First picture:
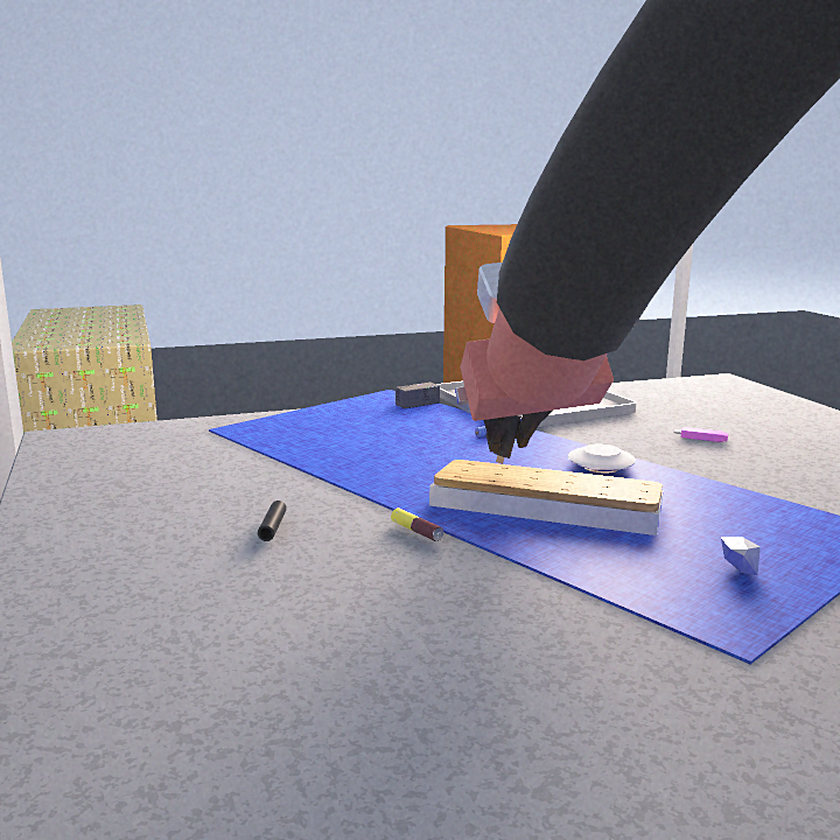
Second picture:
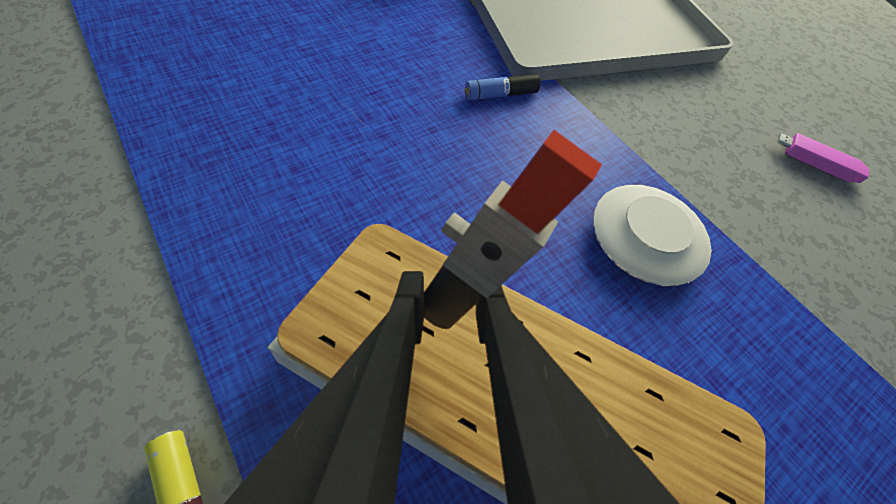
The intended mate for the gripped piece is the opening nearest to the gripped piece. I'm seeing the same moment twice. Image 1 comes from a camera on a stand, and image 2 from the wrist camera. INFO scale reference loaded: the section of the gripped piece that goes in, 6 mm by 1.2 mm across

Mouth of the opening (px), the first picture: (498, 474)
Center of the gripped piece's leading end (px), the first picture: (499, 463)
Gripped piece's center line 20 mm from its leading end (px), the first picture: (506, 438)
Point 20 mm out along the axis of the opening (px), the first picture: (500, 448)
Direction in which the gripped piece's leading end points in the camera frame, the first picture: [-0.22, 0.94, 0.27]
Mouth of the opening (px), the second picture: (426, 330)
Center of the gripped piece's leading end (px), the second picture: (429, 320)
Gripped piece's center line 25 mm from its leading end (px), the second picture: (452, 293)
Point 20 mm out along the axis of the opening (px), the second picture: (432, 305)
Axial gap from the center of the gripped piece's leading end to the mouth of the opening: 8.9 mm
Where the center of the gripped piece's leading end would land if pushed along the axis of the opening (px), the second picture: (426, 330)
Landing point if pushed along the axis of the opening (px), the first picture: (498, 474)
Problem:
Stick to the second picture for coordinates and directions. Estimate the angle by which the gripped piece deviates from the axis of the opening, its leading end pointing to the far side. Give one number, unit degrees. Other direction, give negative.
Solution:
3.9
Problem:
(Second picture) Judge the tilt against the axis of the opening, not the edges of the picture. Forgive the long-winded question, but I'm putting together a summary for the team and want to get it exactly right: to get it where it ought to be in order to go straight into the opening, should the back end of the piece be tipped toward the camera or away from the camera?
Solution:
Away
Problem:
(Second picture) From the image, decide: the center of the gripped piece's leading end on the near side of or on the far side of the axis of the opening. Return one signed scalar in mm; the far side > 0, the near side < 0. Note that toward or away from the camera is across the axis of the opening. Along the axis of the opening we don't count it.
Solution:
-0.1
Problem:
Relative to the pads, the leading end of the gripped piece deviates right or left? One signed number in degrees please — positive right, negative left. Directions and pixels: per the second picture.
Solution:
-18.1
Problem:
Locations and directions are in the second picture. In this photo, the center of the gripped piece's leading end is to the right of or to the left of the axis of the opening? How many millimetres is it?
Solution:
0.1 mm right
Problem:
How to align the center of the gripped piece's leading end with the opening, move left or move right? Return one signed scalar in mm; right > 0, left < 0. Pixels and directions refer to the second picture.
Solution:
-0.1
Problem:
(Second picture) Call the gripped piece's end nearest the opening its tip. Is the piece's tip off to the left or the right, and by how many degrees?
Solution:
The left, 11.0°
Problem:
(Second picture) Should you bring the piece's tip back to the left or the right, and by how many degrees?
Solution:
The right, 11.0°
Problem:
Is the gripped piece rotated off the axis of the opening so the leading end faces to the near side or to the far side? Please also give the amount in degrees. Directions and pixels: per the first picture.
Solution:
2.8 deg to the far side
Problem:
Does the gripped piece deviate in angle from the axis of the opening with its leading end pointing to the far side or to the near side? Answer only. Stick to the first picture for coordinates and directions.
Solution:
Far side
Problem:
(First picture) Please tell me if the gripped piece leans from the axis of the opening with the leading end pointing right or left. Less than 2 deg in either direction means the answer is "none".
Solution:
Left
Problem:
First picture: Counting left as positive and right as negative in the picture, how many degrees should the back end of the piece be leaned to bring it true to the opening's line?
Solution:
11.3°
